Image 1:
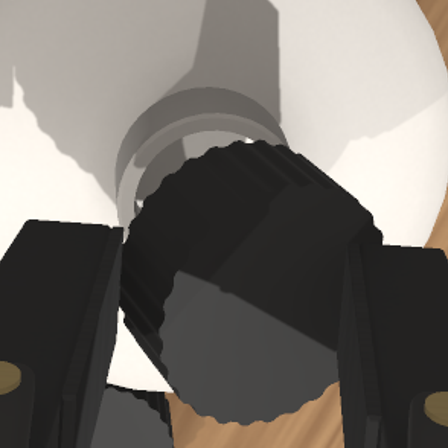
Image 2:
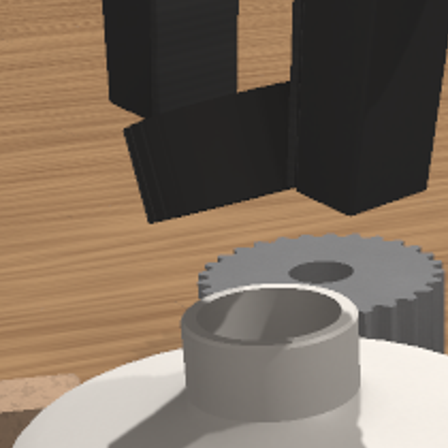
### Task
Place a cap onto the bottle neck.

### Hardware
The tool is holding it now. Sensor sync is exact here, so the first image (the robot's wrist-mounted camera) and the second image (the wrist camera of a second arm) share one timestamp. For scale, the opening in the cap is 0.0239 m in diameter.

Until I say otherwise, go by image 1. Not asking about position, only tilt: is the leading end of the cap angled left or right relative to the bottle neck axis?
left
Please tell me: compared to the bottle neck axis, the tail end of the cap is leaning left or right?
right
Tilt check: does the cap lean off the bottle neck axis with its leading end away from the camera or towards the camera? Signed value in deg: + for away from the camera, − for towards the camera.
-8
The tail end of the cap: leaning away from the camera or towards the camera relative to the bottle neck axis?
away
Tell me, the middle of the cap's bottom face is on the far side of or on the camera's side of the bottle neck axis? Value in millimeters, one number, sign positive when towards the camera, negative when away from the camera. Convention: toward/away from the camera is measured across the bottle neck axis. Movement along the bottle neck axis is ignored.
1
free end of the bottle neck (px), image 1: (211, 203)
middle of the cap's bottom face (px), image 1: (229, 254)
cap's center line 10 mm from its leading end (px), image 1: (270, 296)
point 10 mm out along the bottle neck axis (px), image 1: (219, 238)
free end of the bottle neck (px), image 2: (269, 312)
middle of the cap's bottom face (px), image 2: (254, 197)
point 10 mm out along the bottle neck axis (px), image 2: (264, 239)
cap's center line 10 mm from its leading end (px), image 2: (234, 118)
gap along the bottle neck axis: 16 mm
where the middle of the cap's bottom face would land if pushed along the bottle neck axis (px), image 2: (262, 313)
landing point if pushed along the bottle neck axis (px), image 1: (215, 198)
